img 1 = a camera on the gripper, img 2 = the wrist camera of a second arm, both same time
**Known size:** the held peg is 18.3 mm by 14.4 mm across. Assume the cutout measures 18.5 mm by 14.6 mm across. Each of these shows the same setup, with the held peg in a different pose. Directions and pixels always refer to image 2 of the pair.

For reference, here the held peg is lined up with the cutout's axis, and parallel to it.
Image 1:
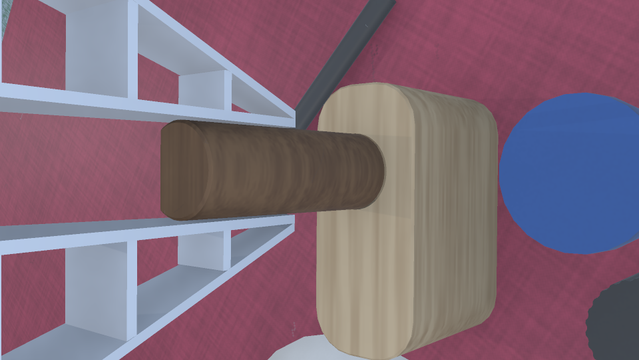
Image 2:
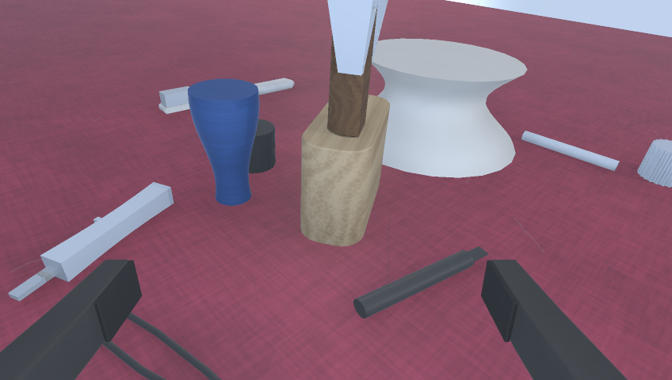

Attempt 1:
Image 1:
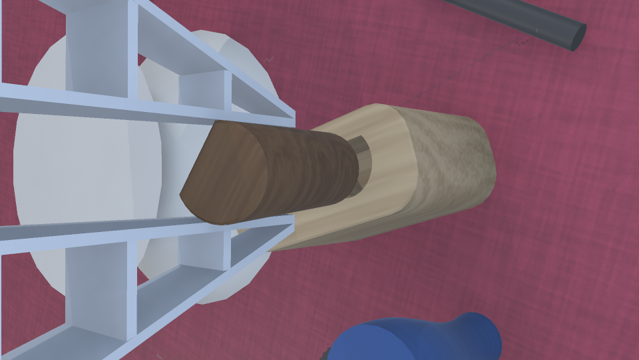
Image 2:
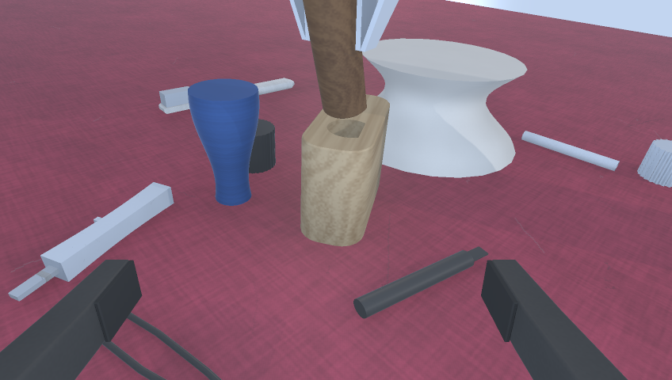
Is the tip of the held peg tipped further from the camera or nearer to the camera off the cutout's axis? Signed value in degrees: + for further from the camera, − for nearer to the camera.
16
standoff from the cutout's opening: 0.0102 m

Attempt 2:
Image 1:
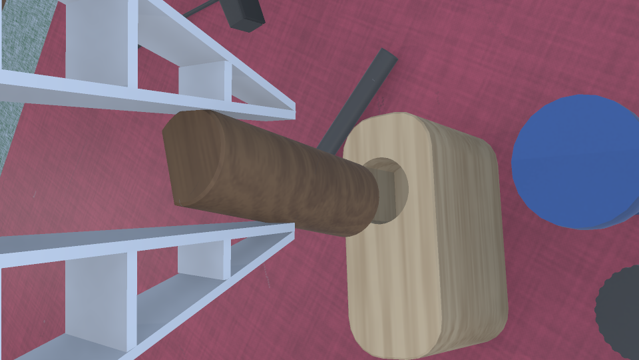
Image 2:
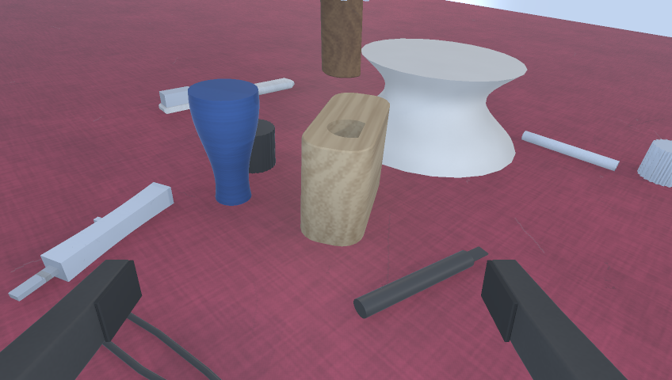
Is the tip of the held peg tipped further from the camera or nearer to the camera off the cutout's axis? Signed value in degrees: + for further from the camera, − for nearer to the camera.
4
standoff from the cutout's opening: 0.0220 m

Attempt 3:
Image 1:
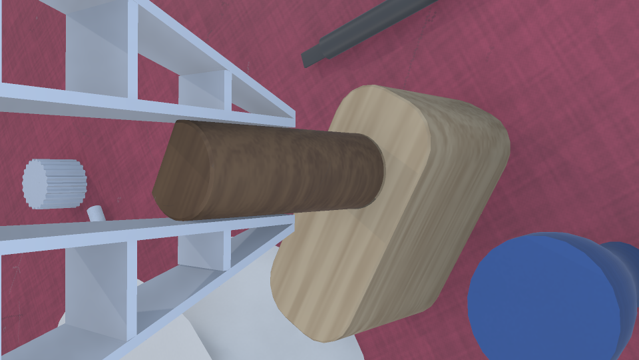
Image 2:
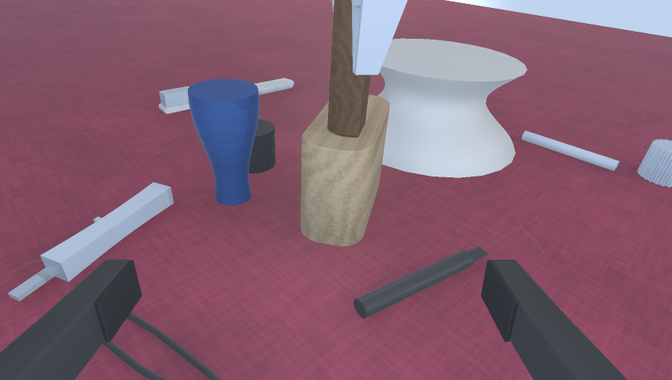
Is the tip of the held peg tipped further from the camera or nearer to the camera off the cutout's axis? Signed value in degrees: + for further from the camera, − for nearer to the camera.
0
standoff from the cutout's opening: 0.0002 m

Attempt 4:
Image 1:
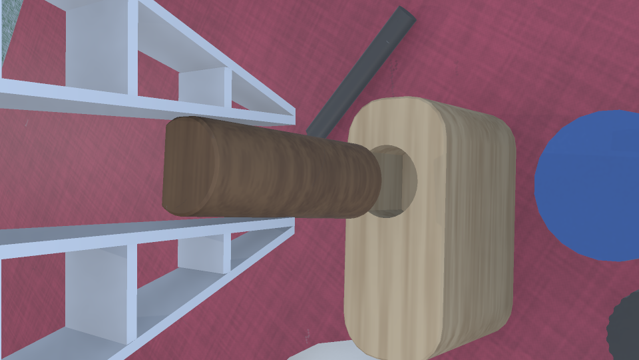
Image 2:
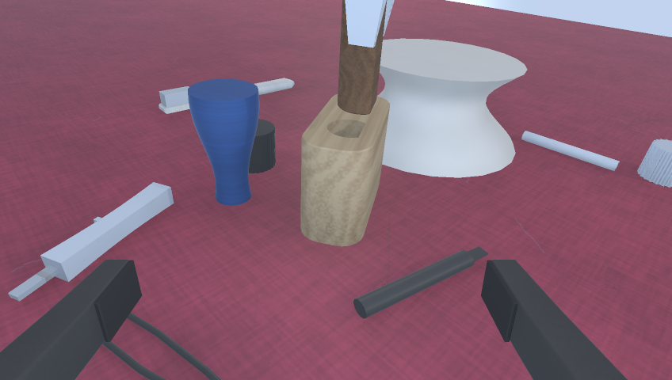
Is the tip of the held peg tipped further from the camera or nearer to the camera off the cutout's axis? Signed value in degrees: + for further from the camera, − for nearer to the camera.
2
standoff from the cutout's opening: 0.0101 m

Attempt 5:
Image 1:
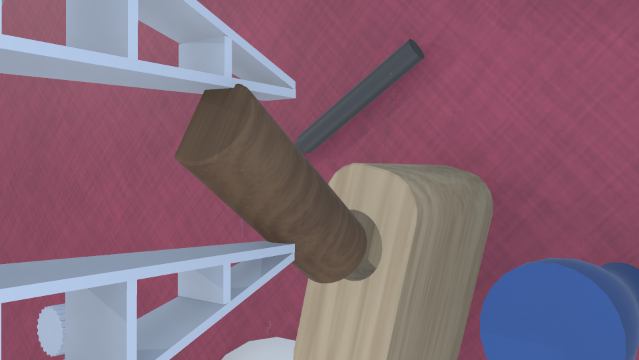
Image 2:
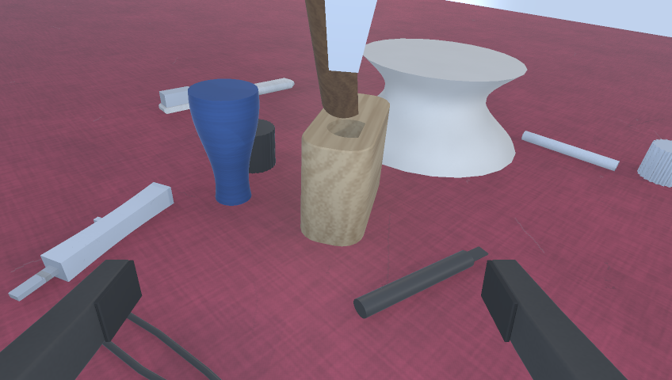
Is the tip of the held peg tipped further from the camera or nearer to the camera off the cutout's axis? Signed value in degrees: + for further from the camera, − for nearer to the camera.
32
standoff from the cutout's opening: 0.0119 m
